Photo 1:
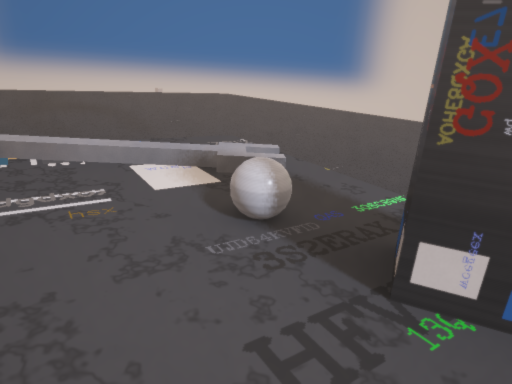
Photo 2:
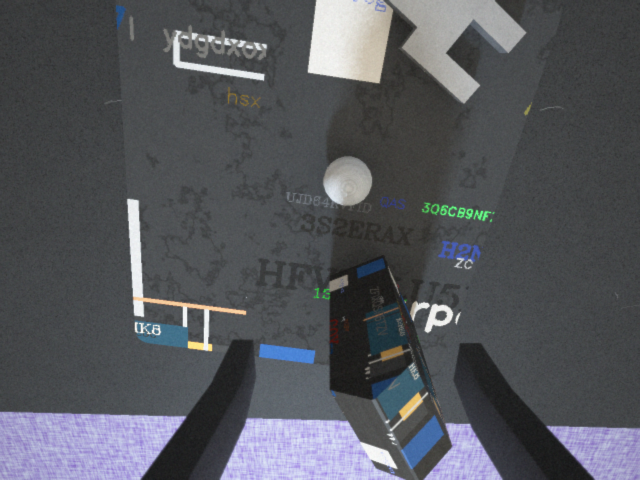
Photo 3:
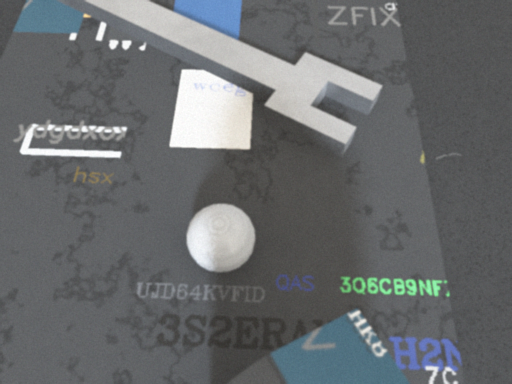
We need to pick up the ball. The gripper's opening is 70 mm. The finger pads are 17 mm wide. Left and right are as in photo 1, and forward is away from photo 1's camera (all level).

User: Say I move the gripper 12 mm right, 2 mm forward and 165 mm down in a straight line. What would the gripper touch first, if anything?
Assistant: Nothing
